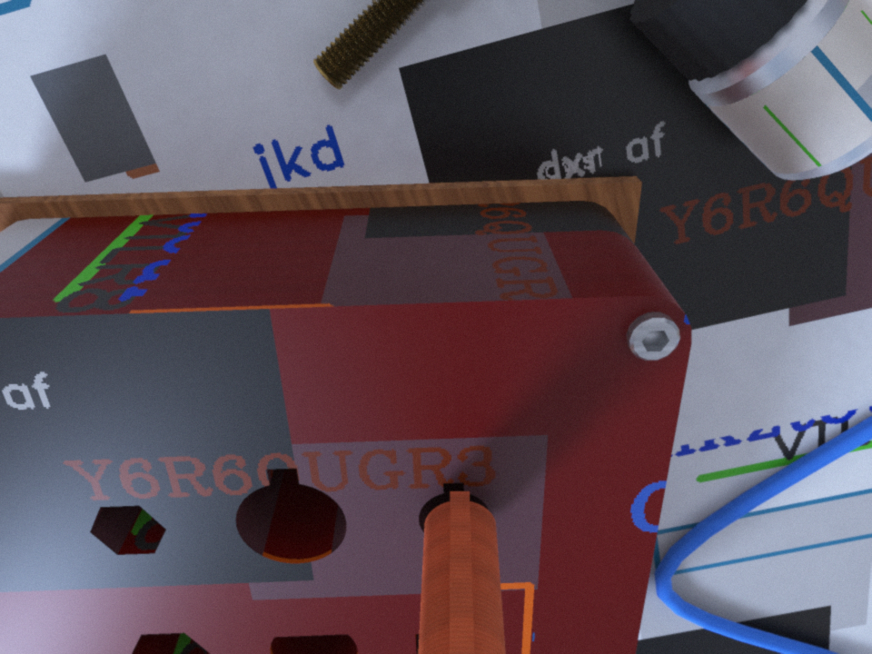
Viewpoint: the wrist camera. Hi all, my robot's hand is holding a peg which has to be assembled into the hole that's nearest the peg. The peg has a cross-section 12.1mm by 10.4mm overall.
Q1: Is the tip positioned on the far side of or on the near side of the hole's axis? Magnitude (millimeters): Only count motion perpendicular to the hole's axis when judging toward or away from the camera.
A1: near side, 1.2 mm
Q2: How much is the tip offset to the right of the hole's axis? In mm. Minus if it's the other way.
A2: 0.8
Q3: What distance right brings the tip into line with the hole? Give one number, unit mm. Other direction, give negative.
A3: -0.8
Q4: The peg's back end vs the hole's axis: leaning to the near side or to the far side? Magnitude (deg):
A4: 0 degrees
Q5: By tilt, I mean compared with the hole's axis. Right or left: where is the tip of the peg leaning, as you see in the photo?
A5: right
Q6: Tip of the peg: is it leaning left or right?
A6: Right.
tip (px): [460, 527]
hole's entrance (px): [454, 518]
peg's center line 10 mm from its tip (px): [461, 583]
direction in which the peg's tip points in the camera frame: [0.02, -0.48, 0.87]
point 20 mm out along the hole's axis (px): [461, 636]
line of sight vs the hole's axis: 45 degrees
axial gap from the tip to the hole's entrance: 3.0 mm
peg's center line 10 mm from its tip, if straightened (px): [464, 583]
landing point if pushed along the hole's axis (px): [459, 512]
